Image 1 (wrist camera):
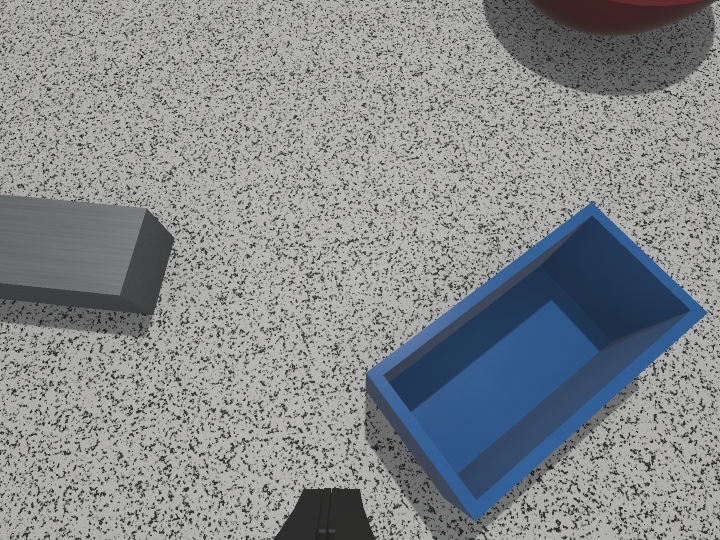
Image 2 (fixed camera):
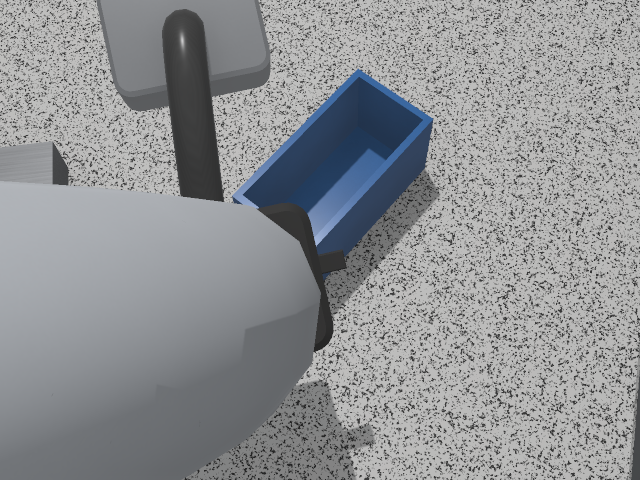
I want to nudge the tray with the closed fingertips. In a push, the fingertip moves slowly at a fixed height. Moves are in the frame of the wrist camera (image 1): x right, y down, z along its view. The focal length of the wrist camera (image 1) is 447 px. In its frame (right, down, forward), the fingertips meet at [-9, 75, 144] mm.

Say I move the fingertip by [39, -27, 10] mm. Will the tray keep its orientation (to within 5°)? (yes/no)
yes

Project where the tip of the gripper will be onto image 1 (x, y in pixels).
[447, 409]

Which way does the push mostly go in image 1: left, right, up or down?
right

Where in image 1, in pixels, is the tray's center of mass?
[511, 357]

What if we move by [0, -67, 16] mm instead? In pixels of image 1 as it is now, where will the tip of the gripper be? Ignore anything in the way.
[334, 291]

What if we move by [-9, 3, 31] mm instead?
[315, 468]
